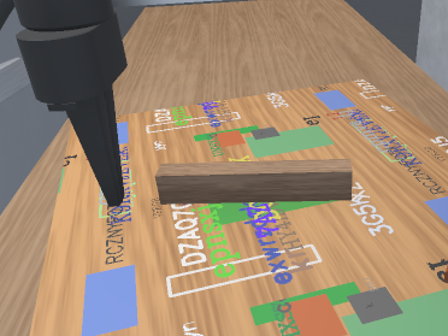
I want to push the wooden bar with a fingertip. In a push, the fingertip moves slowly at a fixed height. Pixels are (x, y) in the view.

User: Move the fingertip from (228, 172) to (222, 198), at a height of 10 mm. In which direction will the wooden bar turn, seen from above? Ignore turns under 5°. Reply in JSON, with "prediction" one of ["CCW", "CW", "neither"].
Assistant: {"prediction": "CCW"}
